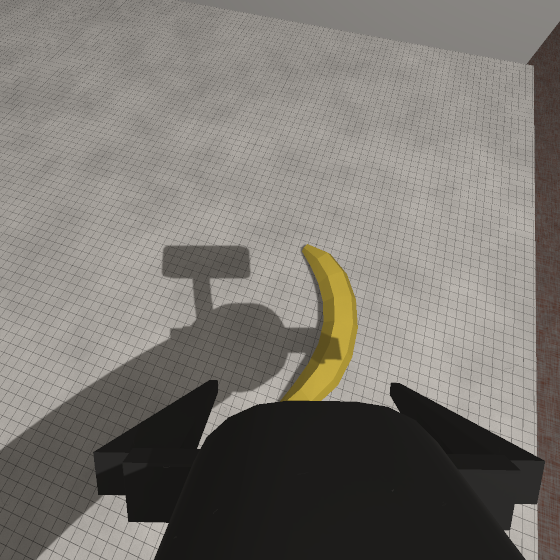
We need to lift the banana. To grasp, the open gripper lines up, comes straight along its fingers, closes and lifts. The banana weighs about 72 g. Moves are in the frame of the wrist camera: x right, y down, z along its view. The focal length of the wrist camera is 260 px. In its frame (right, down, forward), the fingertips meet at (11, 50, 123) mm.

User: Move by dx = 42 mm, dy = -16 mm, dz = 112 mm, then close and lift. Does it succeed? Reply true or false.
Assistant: true

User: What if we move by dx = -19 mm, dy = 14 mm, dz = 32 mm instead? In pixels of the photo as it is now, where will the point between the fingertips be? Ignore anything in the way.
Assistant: (266, 388)

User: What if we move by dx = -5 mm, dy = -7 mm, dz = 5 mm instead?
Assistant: (292, 369)

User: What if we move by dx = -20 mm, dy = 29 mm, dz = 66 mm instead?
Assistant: (267, 389)

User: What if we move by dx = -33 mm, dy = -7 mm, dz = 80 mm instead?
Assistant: (252, 335)

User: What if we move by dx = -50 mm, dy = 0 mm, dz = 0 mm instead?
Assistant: (198, 387)

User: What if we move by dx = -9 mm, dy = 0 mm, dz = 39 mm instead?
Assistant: (283, 361)

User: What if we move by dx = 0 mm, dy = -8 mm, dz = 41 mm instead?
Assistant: (297, 347)
